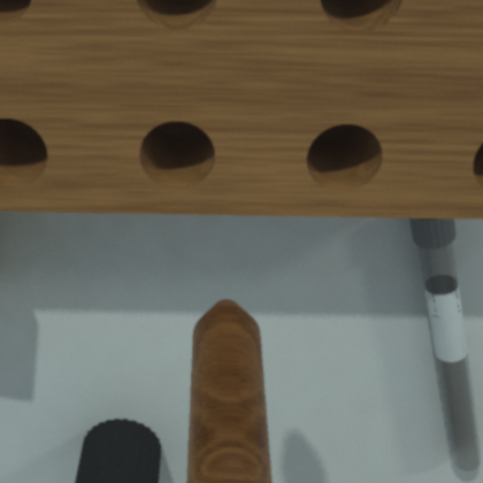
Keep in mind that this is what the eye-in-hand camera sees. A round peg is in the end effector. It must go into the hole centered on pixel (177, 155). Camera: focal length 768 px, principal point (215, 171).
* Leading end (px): (226, 310)
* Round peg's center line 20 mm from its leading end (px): (227, 377)
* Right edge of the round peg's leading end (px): (239, 310)
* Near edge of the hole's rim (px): (177, 121)
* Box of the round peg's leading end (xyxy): [212, 299, 239, 321]
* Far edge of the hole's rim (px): (176, 189)
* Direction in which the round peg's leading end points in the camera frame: [0.00, -0.46, 0.89]
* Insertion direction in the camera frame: [0.00, -0.46, 0.89]
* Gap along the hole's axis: 0.025 m
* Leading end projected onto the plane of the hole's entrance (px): (225, 244)
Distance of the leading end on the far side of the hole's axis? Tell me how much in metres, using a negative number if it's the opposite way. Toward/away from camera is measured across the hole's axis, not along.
0.023
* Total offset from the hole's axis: 0.026 m
